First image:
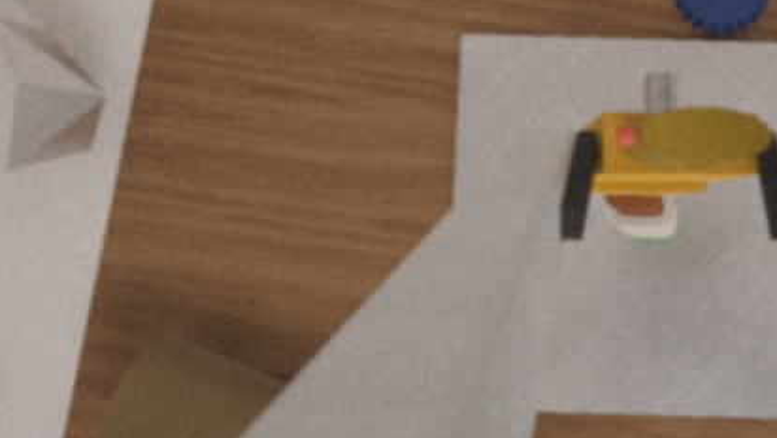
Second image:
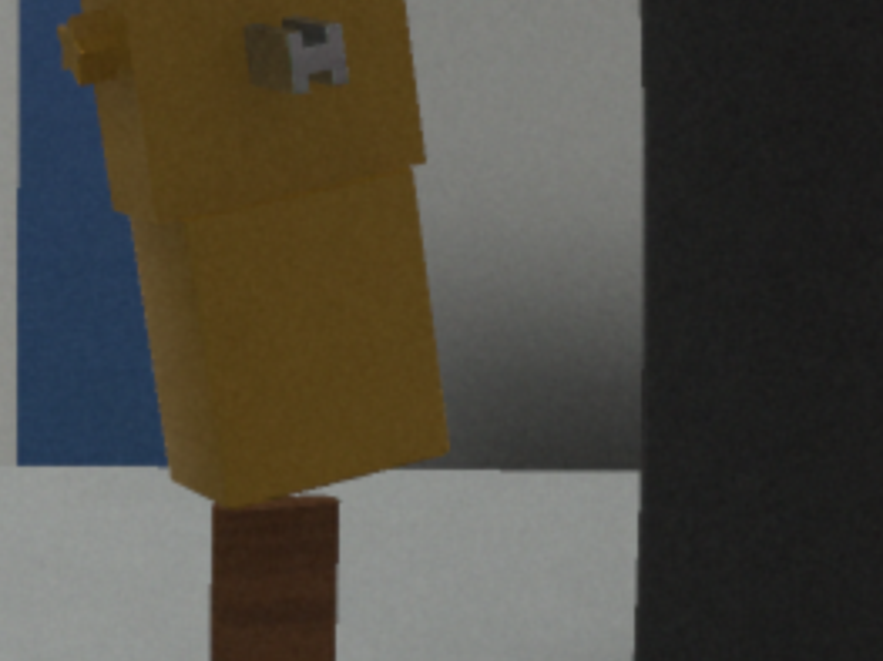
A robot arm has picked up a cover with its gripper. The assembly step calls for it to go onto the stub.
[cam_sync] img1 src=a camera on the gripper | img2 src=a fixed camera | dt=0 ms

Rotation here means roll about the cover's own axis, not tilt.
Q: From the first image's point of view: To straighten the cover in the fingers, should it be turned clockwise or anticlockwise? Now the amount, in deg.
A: 0 deg
